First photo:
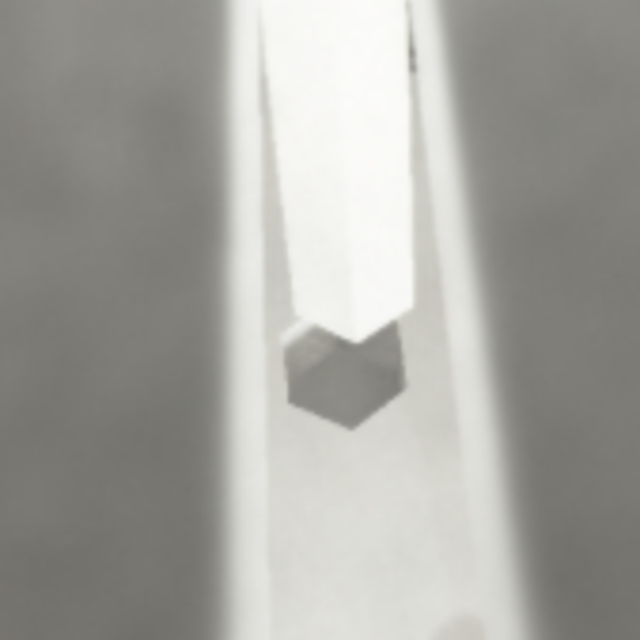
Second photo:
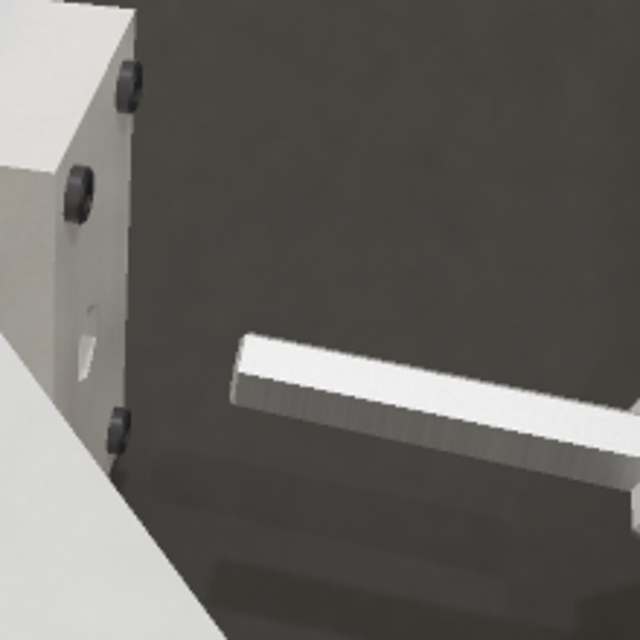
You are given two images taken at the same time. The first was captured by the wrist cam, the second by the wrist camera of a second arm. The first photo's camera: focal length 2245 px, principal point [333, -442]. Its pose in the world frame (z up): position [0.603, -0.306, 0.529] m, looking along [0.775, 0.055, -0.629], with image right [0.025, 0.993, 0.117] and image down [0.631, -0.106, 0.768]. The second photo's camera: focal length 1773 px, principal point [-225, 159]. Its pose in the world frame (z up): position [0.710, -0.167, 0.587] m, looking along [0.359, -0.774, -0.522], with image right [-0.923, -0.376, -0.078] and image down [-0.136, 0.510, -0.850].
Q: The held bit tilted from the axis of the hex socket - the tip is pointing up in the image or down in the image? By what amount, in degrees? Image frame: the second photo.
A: up, 2.2°
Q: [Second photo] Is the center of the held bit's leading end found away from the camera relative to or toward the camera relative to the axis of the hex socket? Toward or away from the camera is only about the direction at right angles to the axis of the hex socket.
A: toward
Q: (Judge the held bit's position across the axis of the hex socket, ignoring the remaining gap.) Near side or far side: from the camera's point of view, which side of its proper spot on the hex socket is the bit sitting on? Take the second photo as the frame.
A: Near side
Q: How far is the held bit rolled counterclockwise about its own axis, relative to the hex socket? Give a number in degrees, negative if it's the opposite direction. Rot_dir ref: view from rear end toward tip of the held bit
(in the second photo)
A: -3.2
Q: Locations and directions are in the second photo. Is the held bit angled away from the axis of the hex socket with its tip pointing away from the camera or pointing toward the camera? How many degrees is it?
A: toward, 2.1°
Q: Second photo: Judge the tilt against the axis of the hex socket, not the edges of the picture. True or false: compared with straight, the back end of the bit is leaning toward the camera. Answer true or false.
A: false
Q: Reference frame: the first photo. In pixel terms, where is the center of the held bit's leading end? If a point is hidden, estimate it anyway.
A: [352, 280]
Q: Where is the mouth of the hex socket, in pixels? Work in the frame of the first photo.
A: [343, 361]
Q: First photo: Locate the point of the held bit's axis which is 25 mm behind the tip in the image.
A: [336, 55]
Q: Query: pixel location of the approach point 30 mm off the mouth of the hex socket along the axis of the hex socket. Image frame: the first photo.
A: [331, 152]
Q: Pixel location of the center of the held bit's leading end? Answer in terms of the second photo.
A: [236, 367]
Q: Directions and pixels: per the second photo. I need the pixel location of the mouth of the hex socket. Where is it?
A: [87, 342]
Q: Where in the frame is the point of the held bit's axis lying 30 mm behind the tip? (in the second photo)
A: [579, 440]
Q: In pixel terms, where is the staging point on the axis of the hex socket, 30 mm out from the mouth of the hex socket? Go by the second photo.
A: [411, 398]
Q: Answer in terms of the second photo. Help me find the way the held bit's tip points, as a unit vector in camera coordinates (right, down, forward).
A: [-0.93, -0.18, 0.33]
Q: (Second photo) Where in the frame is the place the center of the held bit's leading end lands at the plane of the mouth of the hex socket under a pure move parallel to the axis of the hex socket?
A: [86, 340]
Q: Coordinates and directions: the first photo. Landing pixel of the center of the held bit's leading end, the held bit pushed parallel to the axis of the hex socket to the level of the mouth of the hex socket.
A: [356, 370]
